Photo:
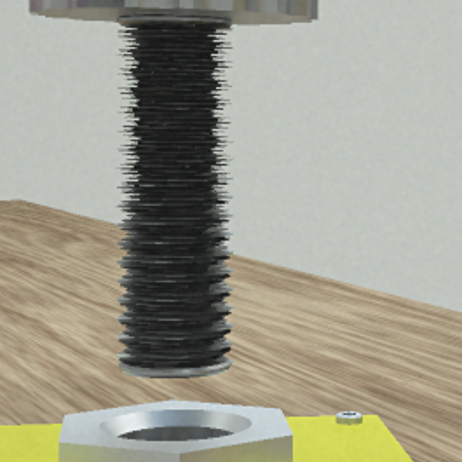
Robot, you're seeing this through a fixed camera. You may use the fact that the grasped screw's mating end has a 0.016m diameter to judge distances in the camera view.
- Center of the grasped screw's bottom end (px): (175, 369)
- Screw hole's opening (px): (175, 424)
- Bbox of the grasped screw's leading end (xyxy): [121, 360, 228, 378]
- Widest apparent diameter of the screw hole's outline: 123 px
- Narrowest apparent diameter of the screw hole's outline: 25 px
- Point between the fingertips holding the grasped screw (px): (172, 8)
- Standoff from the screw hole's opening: 8 mm
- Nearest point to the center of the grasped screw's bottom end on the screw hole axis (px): (175, 368)
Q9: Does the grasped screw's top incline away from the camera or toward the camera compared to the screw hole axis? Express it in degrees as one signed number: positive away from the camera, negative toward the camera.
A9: 0
